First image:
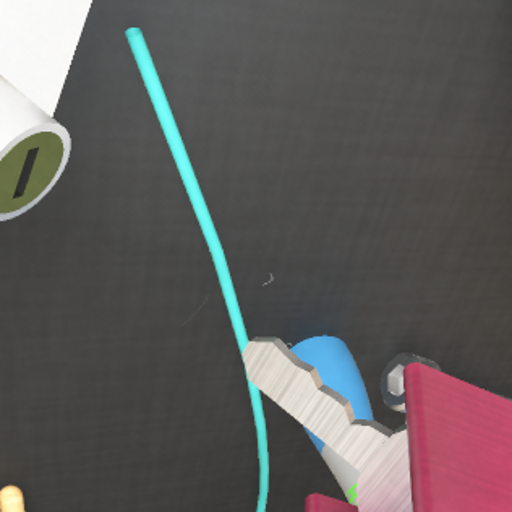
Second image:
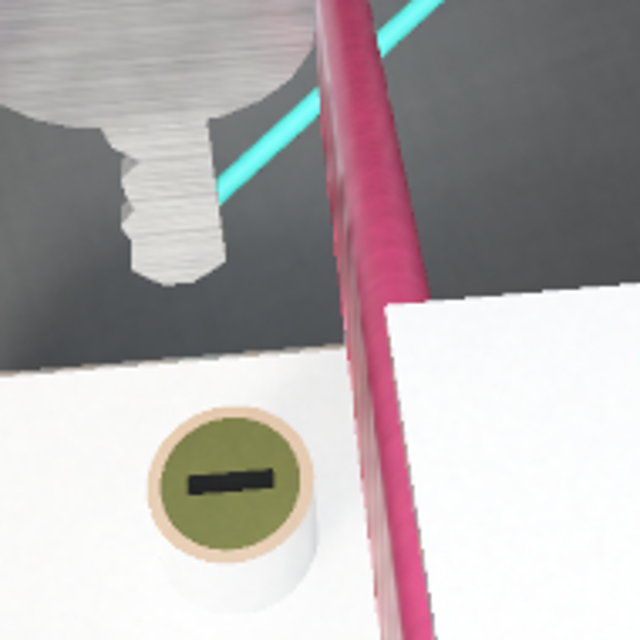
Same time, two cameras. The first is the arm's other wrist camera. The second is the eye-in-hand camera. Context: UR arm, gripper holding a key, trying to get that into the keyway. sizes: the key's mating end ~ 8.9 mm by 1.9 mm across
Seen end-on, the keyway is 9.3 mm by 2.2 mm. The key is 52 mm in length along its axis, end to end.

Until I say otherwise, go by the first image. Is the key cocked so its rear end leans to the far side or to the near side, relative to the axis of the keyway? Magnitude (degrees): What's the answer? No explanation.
near side, 0.2°

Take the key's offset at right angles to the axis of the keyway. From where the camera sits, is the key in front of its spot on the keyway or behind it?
in front

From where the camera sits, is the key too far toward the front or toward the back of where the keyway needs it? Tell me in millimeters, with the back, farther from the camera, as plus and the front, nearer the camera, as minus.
-1 mm
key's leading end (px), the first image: (248, 345)
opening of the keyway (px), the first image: (25, 173)
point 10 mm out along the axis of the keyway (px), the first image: (77, 216)
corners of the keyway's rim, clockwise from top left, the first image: (28, 149), (39, 146), (22, 195), (12, 199)
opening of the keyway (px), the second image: (230, 482)
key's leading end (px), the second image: (178, 274)
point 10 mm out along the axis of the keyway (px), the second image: (224, 438)
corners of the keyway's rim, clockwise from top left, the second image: (186, 476), (273, 468), (274, 488), (186, 496)
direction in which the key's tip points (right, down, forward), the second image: [0.00, 0.68, 0.74]
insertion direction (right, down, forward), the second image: [0.00, 0.68, 0.74]
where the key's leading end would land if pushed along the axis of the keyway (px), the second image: (211, 483)
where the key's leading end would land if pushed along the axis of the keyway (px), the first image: (29, 162)
